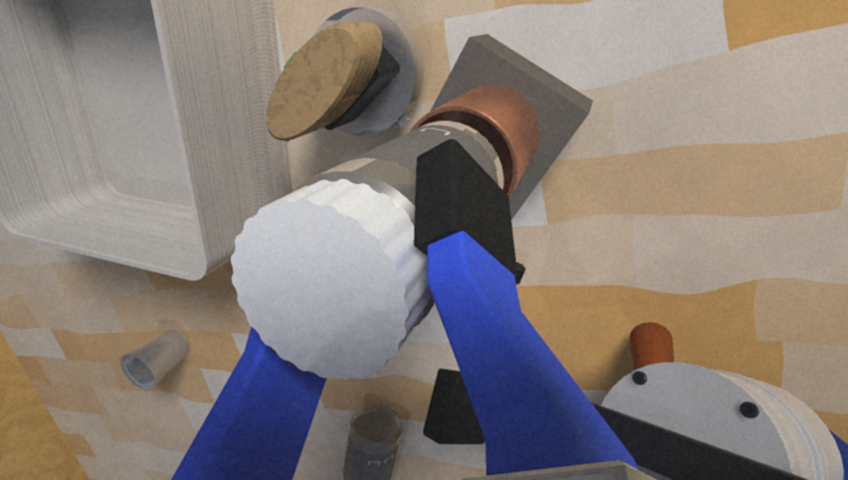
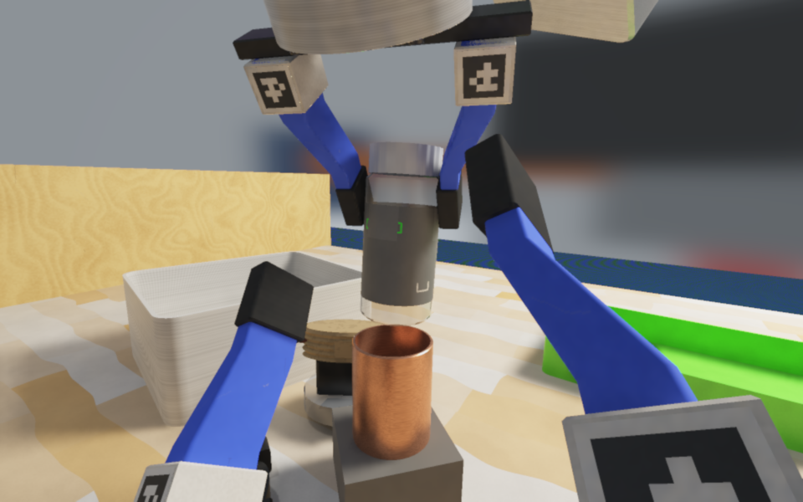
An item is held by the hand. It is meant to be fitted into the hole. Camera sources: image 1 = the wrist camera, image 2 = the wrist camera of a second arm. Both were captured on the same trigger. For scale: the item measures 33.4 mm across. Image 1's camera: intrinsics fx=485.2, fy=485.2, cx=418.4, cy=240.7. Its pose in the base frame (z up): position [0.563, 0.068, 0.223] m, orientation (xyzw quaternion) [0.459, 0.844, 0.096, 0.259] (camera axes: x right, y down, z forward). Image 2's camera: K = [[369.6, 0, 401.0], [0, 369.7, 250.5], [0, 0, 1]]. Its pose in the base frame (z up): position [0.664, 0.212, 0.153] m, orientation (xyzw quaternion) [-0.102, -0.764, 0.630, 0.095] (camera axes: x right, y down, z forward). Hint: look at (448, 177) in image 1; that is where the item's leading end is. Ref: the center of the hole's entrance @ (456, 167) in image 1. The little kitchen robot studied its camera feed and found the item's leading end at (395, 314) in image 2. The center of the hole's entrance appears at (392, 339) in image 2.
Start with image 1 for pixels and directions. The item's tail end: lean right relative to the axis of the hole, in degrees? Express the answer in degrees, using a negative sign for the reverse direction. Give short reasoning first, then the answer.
Leading end at (448, 177)
50 mm back along its center line: (380, 237)
If it were straight, that would be at (376, 247)
The difference has a component of 4.2 px right
At about 4.48 px/mm, that's 4.2 / 4.48 = 0.9 mm
Its tail end leans asin(0.9 / 50) = 1° that way, so its leading end points left
So: +1
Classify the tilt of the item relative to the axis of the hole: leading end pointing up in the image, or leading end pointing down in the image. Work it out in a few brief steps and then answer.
Leading end at (448, 177)
50 mm back along its center line: (380, 237)
If it were straight, that would be at (376, 247)
The difference has a component of 10.4 px up in the image
At about 4.39 px/mm, that's 10.4 / 4.39 = 2.4 mm
Its tail end leans asin(2.4 / 50) = 3° that way, so its leading end points down in the image
So: down
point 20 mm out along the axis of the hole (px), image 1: (436, 187)
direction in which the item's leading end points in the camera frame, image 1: [0.33, -0.36, 0.87]
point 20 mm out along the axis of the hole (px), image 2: (393, 298)
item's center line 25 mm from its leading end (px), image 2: (399, 262)
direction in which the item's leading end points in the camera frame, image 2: [-0.06, 0.98, 0.17]
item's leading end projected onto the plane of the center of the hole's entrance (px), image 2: (395, 339)
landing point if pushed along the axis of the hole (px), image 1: (459, 166)
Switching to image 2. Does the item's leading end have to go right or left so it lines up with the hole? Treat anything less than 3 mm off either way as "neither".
neither
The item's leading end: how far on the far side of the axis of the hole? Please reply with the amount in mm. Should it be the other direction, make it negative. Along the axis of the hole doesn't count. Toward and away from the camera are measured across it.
-0.3
